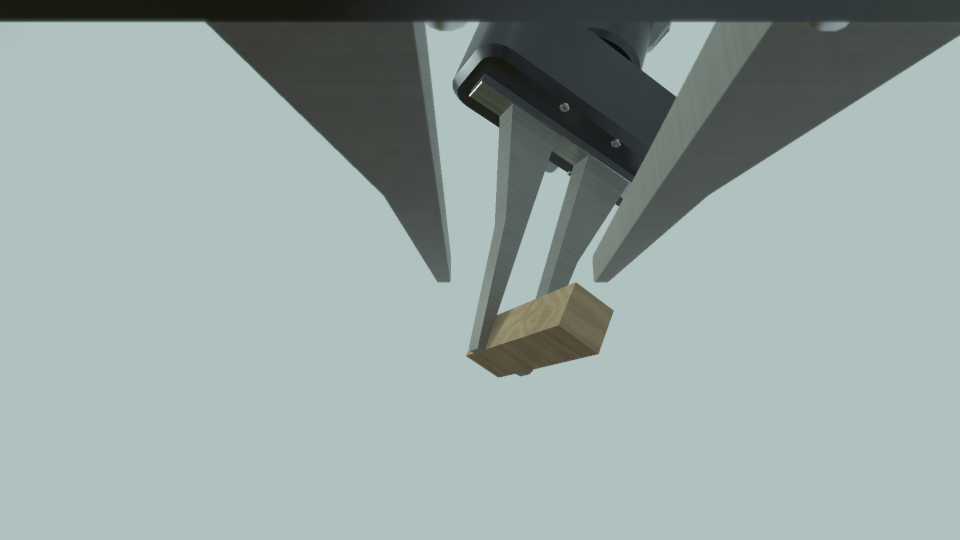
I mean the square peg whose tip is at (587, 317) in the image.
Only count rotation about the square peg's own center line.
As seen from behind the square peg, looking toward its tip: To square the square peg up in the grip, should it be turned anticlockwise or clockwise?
Clockwise
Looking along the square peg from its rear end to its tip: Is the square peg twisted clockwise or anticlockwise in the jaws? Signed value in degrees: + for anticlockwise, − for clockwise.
+7
